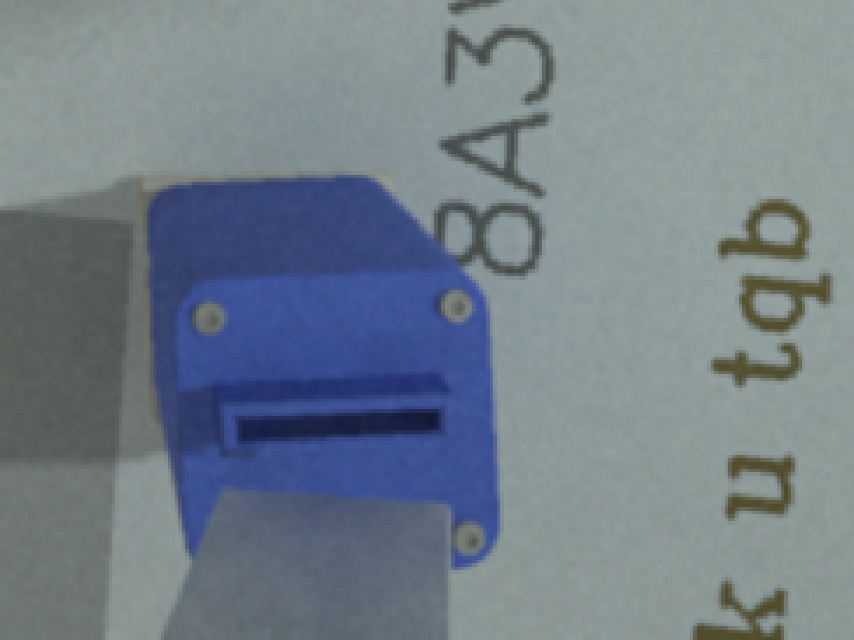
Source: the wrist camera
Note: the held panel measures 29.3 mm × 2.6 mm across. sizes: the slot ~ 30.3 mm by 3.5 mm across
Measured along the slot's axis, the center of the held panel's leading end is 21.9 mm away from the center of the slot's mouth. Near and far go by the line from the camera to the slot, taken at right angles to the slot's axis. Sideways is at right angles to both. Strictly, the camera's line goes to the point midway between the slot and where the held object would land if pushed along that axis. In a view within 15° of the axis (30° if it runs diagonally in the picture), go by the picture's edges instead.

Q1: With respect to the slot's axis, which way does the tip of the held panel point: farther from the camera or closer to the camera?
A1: farther

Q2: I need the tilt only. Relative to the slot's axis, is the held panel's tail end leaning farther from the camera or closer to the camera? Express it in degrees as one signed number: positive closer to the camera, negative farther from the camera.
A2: 11

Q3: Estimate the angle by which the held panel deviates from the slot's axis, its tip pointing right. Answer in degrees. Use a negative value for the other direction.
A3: 14

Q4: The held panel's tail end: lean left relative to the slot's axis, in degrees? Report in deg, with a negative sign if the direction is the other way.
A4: 14

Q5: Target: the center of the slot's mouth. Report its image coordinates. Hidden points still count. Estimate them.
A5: (338, 427)

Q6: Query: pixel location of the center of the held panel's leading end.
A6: (334, 505)

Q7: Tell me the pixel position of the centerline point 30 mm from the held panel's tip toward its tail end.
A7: (311, 618)

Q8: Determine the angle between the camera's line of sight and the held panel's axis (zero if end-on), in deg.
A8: 23°

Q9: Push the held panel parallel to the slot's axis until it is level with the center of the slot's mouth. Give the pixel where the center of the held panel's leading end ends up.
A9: (302, 429)
